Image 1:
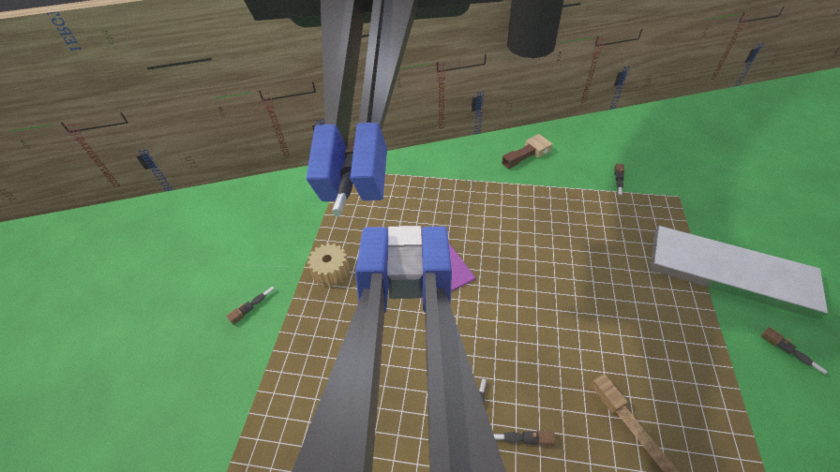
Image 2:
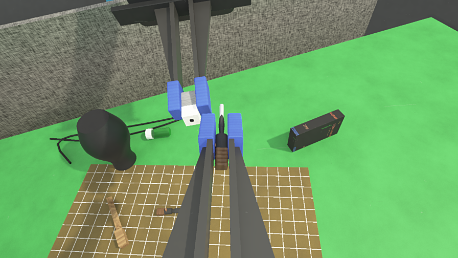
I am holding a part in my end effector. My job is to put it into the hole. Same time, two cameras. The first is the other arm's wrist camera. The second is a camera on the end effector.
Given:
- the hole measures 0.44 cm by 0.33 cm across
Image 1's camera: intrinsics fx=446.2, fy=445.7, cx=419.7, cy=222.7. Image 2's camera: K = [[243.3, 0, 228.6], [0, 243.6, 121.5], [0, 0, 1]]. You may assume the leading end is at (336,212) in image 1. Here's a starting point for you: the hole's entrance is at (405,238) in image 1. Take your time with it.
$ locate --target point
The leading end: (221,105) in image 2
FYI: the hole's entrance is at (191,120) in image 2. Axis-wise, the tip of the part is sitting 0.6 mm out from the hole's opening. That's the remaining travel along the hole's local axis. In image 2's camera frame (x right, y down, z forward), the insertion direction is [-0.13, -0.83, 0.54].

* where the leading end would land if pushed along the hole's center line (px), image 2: (221,104)
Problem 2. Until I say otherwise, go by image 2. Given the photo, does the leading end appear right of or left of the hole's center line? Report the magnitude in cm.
2.37 cm right
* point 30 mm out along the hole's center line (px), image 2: (193,154)
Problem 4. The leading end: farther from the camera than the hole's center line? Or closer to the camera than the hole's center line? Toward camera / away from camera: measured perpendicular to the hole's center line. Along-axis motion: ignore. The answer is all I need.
closer
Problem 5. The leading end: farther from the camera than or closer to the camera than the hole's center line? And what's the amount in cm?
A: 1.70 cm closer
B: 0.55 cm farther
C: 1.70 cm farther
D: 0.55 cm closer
A
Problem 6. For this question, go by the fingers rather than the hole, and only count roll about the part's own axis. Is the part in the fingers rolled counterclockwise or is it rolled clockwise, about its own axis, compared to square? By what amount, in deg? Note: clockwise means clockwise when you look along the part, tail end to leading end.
Hard to tell from this view: somewhere between 19° clockwise and 15° counterclockwise. A closer look or another angle would help.
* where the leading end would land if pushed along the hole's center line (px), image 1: (336,213)
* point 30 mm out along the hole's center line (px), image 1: (404,191)
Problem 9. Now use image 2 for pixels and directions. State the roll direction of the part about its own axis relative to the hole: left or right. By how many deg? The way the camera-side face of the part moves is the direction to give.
Hard to tell from this view: probably between 5° left and 30° right. A closer look or another angle would help.
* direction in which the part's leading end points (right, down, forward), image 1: [-0.09, 0.65, -0.76]
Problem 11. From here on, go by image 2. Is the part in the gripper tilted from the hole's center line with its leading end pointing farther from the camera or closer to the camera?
closer
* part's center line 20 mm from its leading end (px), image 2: (221,129)
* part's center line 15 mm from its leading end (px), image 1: (344,189)
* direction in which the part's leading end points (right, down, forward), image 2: [-0.01, -0.87, 0.50]
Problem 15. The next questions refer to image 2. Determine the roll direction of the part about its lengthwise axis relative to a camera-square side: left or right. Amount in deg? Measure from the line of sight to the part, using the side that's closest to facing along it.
Hard to tell from this view: somewhere between 35° left and 49° right. A closer look or another angle would help.
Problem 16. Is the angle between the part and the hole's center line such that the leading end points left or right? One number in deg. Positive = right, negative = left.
+7
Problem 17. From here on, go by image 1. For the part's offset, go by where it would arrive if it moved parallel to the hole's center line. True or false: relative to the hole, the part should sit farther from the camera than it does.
True
